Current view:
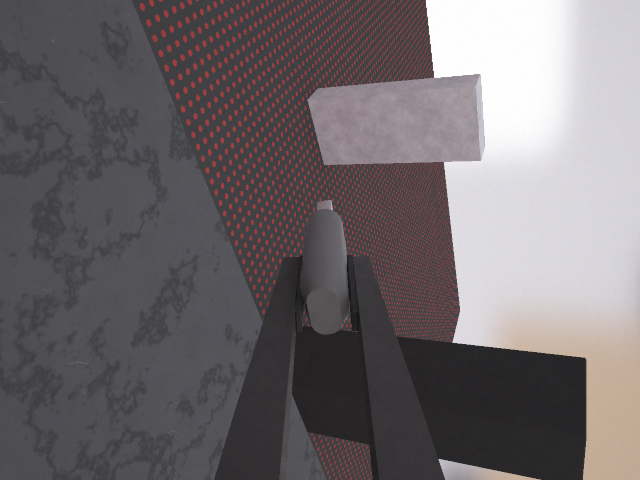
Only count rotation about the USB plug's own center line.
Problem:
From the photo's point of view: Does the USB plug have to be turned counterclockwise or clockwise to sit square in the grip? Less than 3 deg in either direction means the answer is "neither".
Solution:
clockwise

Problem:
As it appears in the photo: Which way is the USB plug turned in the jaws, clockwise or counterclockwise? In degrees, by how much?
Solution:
9 deg counterclockwise
